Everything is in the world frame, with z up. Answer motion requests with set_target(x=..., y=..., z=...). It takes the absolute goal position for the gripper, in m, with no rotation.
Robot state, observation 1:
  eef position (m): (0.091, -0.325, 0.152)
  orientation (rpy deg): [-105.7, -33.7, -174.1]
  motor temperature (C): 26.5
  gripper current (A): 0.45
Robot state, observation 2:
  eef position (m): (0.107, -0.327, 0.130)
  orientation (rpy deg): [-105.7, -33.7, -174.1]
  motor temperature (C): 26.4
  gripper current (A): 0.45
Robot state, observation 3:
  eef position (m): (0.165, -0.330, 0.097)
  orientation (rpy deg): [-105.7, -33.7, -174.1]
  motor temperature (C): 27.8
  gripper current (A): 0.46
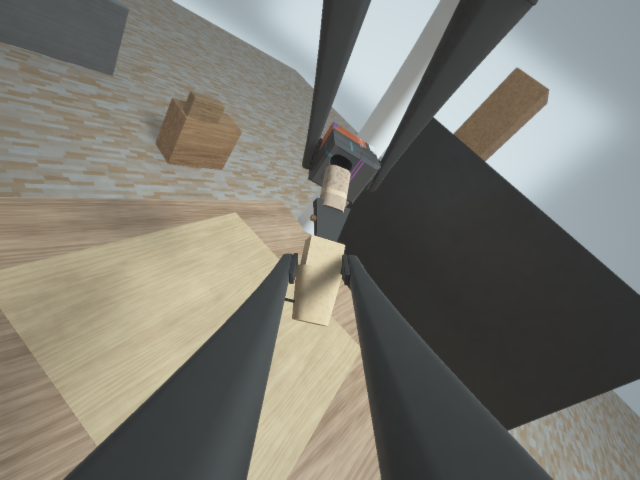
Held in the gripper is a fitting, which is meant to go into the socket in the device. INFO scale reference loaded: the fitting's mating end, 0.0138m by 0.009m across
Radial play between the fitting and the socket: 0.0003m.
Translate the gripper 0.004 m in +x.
set_target(x=0.169, y=-0.330, z=0.097)

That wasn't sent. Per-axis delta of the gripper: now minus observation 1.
(0.074, -0.005, -0.055)
